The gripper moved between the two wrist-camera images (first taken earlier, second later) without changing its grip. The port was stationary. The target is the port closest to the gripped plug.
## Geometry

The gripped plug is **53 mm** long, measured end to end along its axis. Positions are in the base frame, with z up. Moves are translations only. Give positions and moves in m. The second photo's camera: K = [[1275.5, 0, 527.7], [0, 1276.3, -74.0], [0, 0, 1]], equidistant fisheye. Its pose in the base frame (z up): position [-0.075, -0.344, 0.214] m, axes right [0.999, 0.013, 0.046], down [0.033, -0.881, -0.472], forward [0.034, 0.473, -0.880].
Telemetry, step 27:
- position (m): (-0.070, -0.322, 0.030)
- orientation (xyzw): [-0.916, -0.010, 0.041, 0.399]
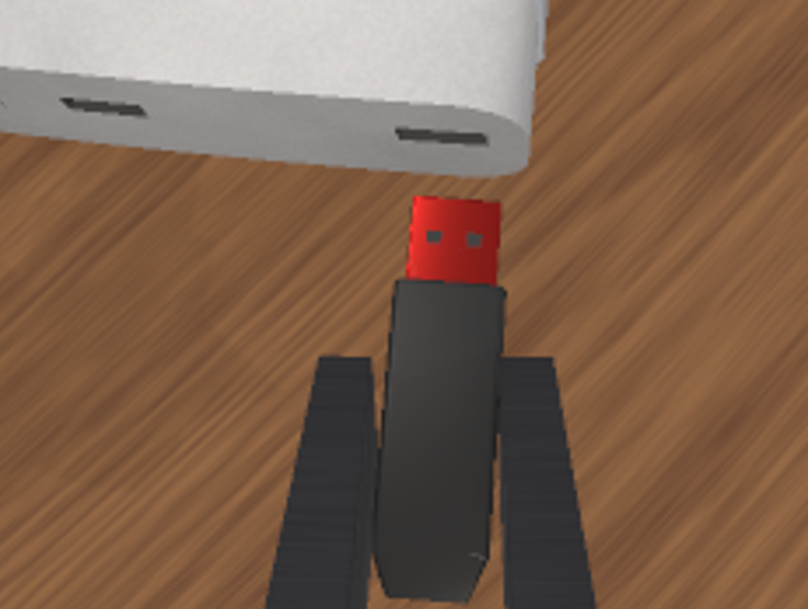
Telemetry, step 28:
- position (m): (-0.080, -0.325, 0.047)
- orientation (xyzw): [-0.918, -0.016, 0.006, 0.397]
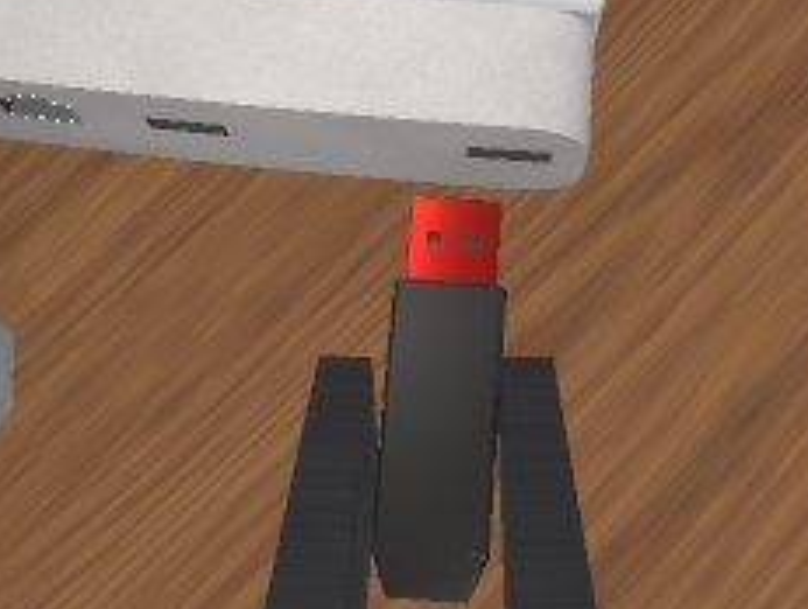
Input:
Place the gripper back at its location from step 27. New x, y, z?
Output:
(-0.070, -0.322, 0.030)
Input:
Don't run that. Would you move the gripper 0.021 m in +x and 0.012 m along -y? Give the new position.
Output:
(-0.059, -0.337, 0.047)
